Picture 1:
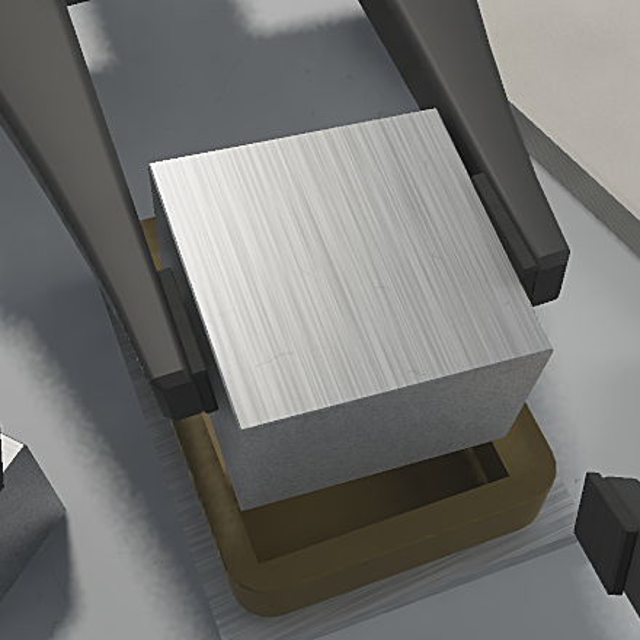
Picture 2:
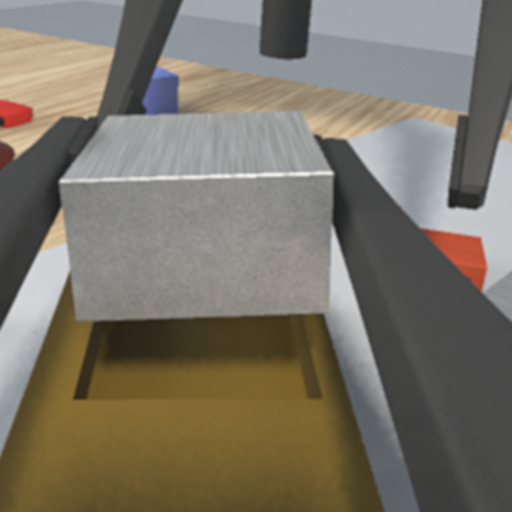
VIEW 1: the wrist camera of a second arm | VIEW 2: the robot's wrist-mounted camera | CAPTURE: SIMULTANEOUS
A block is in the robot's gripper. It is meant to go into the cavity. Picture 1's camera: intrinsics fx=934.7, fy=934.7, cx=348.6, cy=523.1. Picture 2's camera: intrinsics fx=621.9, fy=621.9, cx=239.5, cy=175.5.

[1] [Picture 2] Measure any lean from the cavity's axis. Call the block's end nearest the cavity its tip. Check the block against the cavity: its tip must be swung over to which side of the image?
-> Left
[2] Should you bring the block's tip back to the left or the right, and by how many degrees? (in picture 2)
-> The left, 4°
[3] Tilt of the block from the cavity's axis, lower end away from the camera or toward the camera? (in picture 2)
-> toward
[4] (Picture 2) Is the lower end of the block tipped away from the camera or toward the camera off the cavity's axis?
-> toward
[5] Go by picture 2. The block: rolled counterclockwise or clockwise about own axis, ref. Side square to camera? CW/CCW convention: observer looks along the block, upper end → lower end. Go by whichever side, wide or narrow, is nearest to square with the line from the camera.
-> clockwise
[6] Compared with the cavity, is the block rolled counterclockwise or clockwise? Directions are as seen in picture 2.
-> clockwise
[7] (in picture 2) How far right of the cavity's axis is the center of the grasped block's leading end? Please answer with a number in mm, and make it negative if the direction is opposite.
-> 1.3
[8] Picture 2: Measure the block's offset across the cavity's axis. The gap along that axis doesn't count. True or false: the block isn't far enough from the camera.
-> True
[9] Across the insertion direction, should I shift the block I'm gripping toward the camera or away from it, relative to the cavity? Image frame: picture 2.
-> I should shift it away from the camera.
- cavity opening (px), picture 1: [338, 409]
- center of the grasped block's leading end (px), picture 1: [331, 356]
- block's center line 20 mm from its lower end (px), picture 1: [340, 295]
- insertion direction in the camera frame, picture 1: [-0.02, 0.41, 0.91]
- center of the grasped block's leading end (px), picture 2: [206, 260]
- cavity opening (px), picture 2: [199, 323]
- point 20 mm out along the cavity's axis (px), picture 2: [201, 257]
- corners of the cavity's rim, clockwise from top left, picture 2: [107, 267], [290, 269], [322, 398], [72, 399]
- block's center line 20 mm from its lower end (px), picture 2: [203, 185]
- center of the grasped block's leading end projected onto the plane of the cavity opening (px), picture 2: [204, 325]
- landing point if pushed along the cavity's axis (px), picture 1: [331, 408]
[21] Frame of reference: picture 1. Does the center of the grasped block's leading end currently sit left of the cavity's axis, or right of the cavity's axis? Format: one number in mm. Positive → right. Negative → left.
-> -1.5
